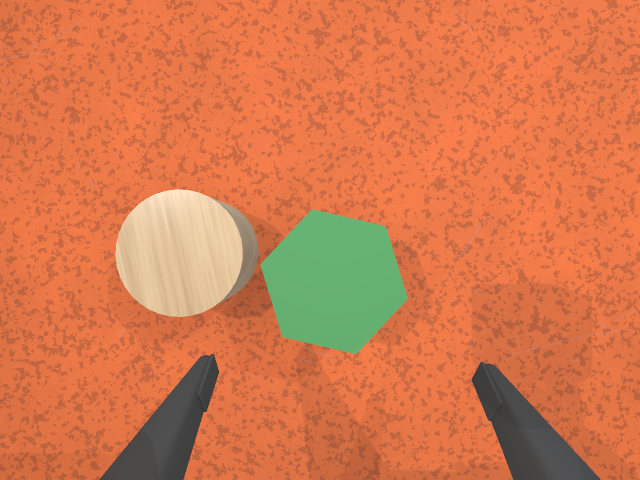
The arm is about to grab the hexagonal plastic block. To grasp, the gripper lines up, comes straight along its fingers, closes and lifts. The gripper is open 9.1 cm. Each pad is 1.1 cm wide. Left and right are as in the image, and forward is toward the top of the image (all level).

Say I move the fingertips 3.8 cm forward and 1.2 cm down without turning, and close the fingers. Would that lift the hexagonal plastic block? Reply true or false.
true
